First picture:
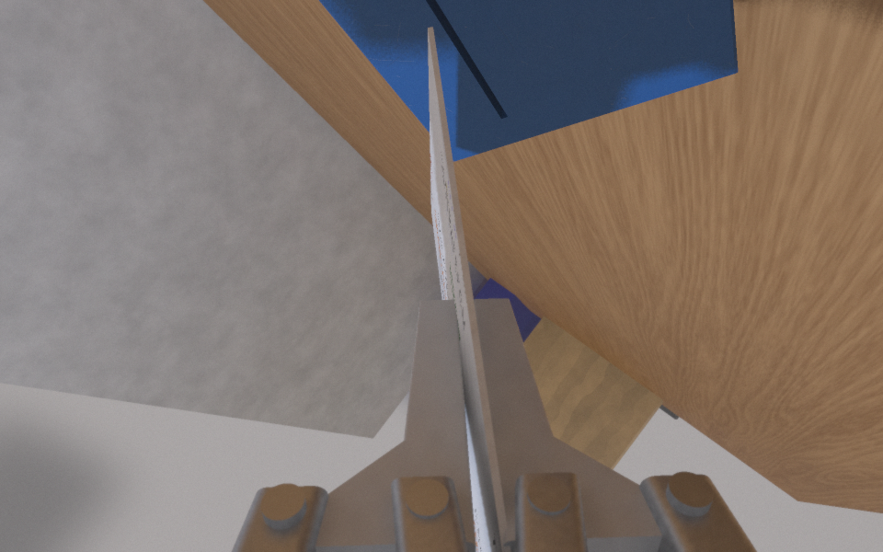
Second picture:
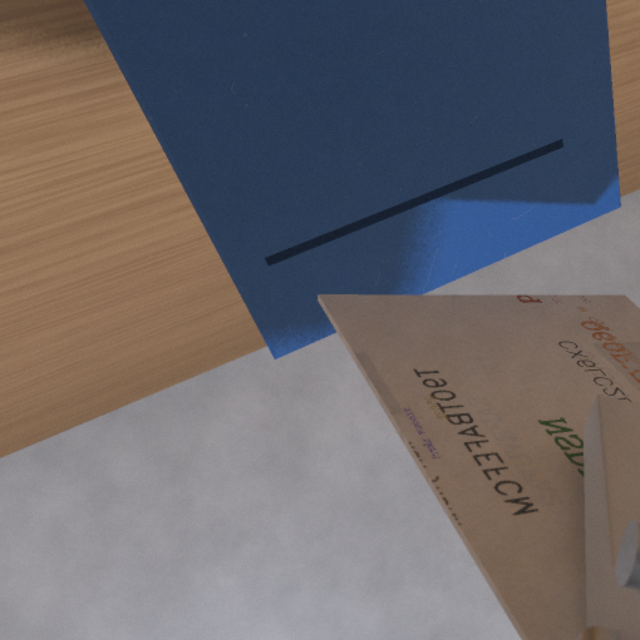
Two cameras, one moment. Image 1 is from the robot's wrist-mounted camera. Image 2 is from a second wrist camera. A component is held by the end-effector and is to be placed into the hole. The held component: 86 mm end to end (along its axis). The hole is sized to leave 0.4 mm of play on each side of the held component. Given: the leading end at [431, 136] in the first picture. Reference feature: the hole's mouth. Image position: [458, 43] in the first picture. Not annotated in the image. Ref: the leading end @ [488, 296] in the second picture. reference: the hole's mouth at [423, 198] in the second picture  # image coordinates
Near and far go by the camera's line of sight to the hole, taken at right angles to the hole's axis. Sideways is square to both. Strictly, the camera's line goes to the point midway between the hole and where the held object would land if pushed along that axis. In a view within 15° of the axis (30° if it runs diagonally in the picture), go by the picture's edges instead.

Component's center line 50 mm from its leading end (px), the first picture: [463, 372]
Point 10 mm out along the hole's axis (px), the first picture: [460, 80]
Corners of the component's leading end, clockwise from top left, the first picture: [427, 33], [433, 33], [434, 206], [431, 207]
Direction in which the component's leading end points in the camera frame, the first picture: [-0.11, -0.88, 0.45]
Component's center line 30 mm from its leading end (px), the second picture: [581, 400]
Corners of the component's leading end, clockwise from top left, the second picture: [327, 293], [617, 294], [616, 298], [327, 299]
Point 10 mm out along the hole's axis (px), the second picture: [448, 227]
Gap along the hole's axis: 21.4 mm
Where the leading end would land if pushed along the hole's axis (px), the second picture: [434, 231]
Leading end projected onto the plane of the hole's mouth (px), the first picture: [429, 56]
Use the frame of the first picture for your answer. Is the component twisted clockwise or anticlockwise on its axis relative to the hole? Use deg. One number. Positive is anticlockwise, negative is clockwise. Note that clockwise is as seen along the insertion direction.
-27
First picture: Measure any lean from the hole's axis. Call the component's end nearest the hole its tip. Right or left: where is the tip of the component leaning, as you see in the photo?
left
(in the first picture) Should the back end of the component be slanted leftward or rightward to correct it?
It should be slanted leftward.
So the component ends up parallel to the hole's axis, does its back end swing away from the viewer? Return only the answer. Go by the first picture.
Yes
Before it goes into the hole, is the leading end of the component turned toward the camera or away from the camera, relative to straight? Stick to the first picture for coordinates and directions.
away
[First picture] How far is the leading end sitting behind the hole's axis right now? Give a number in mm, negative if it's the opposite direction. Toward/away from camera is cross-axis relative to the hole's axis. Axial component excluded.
3.1
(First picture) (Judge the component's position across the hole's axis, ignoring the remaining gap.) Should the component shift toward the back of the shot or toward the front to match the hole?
Toward the front
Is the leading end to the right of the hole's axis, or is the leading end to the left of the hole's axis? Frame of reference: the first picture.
Left
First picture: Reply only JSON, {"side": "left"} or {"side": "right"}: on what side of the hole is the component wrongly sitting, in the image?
{"side": "left"}
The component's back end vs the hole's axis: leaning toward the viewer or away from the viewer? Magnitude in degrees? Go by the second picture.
Toward, 5 deg
